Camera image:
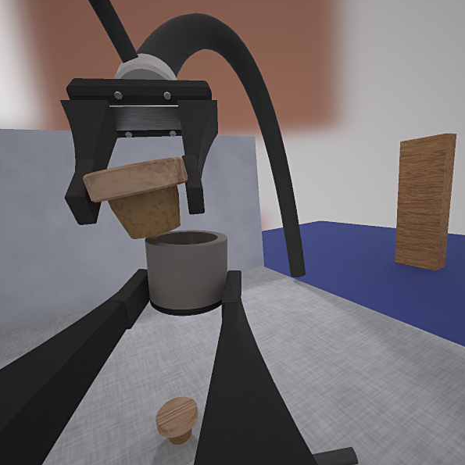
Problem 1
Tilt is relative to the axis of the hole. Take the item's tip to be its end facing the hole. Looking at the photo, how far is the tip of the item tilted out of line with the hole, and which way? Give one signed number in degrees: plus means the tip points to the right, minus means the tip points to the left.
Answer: 13°
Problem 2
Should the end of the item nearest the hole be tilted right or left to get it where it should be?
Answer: left
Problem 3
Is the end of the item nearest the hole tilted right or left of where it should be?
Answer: right
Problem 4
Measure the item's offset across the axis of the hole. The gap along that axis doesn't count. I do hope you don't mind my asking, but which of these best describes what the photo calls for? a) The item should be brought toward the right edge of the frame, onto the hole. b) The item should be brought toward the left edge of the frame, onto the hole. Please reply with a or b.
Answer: a
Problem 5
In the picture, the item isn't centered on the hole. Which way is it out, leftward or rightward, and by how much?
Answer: Leftward, 16 mm
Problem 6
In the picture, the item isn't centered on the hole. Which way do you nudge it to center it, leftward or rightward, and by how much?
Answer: Rightward, 16 mm
